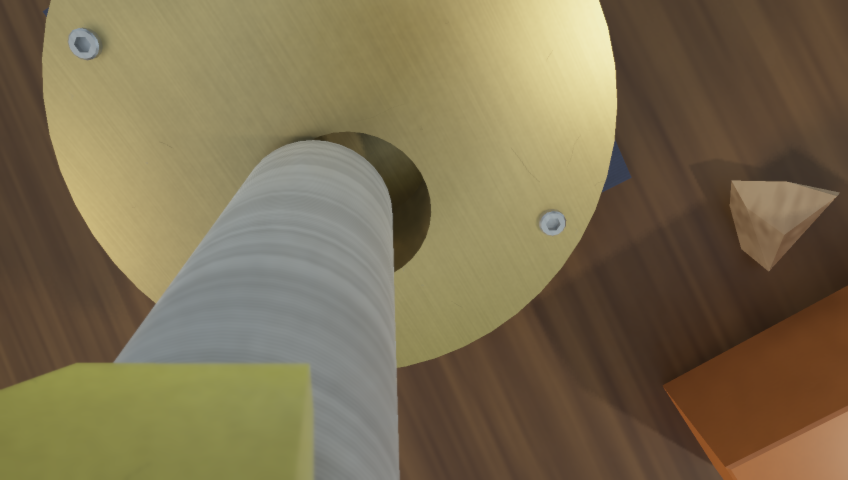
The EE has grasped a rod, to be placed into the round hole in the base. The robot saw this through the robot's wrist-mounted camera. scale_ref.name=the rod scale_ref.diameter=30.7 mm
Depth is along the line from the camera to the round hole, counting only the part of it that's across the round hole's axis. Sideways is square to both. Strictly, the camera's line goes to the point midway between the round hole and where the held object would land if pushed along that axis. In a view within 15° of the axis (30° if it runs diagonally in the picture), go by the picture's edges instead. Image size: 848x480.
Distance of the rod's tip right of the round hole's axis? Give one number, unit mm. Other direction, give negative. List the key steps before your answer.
Leading end at (317, 213), round hole at (350, 211)
Gap along the axis ≈ 3.3 mm
Pushed straight in, it lands at (319, 208)
Its miss has a component of 30.3 px left
Scale that way ≈ 4.8 px/mm
Offset = 30.3 / 4.8 = 6.3 mm
=> -6.3
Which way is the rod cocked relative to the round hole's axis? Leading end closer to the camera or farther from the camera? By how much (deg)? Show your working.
Leading end at (317, 213)
50 mm back along its center line: (276, 349)
If it were straight, that would be at (259, 350)
The difference has a component of 5.5 px closer to the camera
At about 6.5 px/mm, that's 5.5 / 6.5 = 0.8 mm
Its back end leans asin(0.8 / 50) = 1° that way, so its leading end points farther from the camera
=> farther, 1°
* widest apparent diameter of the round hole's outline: 162 px
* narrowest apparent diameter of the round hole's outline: 149 px
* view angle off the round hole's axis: 21°
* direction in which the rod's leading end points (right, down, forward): [-0.05, -0.39, 0.92]
